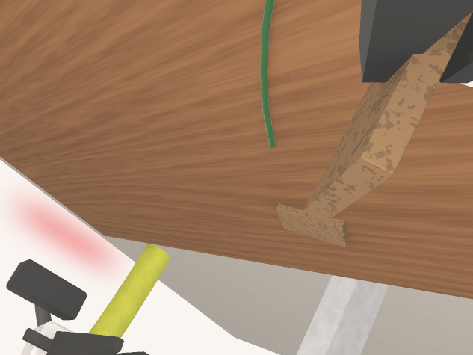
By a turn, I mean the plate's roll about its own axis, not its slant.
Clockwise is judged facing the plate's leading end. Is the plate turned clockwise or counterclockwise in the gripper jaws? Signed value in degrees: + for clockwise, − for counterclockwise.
-29
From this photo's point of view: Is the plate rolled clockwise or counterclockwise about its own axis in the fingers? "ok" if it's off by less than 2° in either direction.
Clockwise
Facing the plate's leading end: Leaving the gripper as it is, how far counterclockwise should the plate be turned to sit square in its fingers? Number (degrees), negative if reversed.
-29
